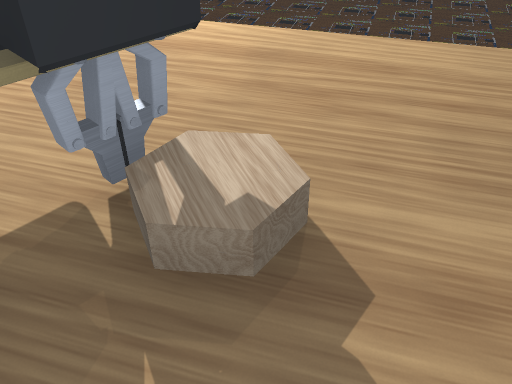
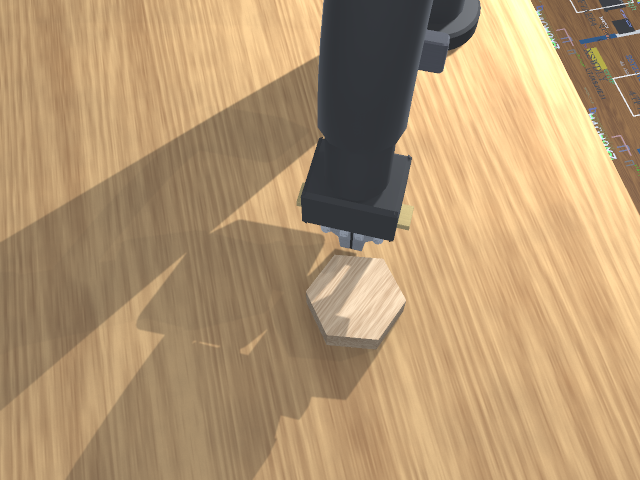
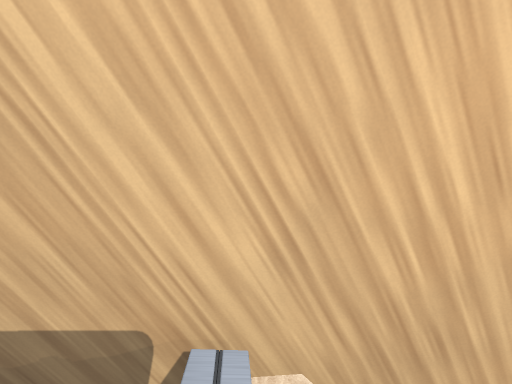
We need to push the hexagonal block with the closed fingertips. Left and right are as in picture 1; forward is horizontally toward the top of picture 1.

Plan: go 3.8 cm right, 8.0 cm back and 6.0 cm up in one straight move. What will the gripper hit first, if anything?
The hexagonal block
